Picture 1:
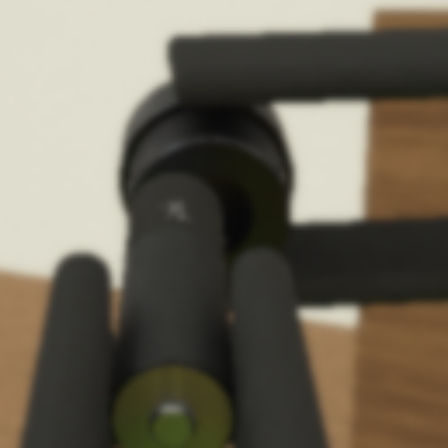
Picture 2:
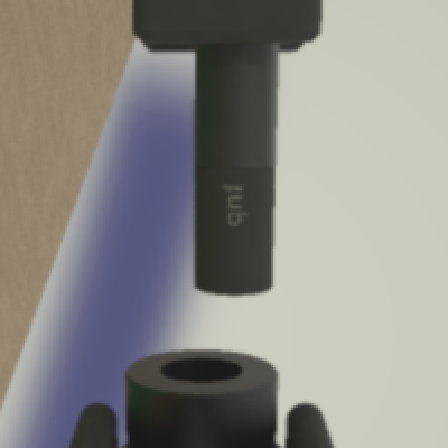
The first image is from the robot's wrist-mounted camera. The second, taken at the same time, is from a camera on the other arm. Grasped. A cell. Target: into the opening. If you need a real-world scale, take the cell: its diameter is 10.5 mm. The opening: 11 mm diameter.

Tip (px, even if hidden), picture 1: (174, 215)
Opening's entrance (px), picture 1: (209, 216)
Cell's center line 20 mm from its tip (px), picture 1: (174, 291)
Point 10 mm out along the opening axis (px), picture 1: (212, 249)
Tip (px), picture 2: (233, 289)
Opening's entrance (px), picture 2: (201, 369)
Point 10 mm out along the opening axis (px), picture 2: (201, 294)
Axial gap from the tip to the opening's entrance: 9.9 mm
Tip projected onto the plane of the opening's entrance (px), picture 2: (232, 360)
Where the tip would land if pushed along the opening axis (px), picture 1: (174, 184)
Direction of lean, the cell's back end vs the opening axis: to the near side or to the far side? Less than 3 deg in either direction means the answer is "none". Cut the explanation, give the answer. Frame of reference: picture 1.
none
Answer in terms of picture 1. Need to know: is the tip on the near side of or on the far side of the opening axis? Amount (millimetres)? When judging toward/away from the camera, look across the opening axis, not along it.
4.3 mm to the near side
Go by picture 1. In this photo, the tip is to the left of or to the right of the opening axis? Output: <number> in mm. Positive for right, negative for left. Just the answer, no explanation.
-4.0
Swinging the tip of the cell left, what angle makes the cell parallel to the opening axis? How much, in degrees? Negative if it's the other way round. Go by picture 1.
0.5
